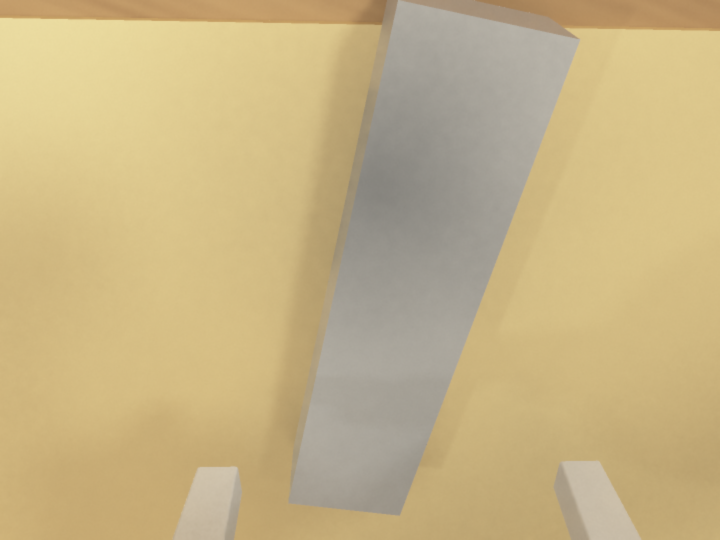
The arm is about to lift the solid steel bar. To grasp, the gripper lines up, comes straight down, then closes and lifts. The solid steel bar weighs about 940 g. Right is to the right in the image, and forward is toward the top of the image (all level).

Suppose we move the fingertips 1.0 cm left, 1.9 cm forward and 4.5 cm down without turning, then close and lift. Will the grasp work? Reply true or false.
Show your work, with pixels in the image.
Open fingertips: (220, 295) and (483, 292)
Their height above the table: 0.9 cm
Way in: clear.
The fingers overlap it by 1.3 cm from their tips.
Width at the pads: 3.7 cm
Once gripped, the pads press on it about 10° from head-on.
Weight: about 940 g
Center of mass: (396, 301), 0.1 cm horizontally from the middle of where it's gripped
The pads can hold that.
Answer: true
